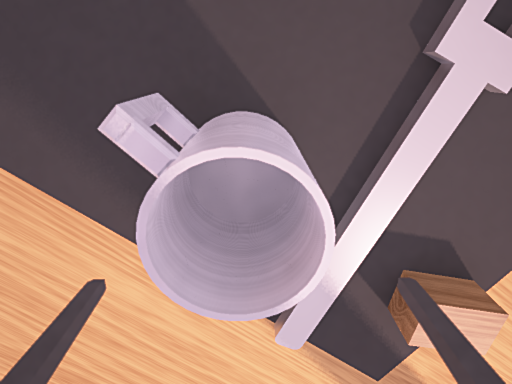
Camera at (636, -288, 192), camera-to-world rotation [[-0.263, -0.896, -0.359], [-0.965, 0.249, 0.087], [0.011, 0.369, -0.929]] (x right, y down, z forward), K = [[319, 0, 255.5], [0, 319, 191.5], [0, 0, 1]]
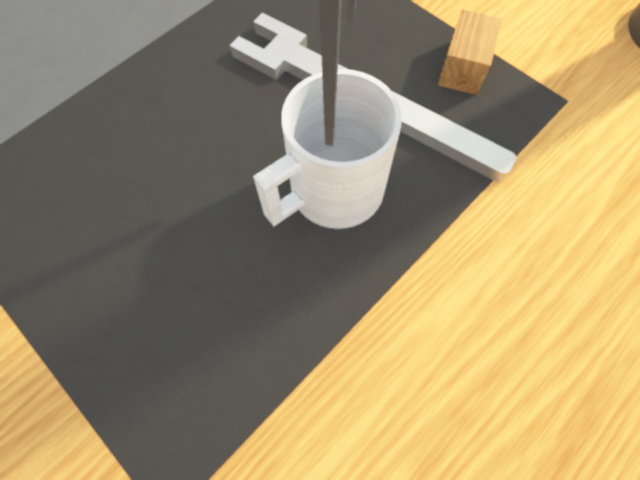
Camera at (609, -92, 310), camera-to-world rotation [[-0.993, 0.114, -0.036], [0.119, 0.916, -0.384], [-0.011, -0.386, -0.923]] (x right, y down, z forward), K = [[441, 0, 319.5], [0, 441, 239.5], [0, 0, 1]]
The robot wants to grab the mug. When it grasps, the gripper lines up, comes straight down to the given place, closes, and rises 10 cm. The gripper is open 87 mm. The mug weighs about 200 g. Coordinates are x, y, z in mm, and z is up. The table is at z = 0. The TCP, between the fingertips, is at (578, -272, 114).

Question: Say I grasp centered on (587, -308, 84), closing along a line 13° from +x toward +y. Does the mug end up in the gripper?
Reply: No
